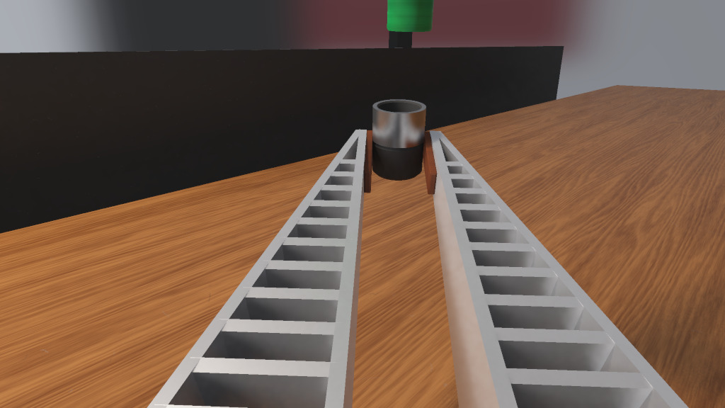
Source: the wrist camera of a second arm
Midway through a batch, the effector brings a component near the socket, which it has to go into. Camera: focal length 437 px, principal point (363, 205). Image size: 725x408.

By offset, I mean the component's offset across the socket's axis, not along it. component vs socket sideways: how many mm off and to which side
2.1 mm, right
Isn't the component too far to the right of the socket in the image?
Yes
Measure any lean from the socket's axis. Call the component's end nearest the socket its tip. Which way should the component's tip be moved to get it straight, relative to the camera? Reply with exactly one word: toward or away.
away
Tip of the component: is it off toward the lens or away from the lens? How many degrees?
Toward the lens, 2.8°
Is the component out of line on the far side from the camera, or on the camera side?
On the camera side, 4.5 mm.
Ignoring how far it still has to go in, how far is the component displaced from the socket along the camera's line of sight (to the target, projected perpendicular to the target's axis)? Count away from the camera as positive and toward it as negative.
-4.5 mm
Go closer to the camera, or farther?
Farther.
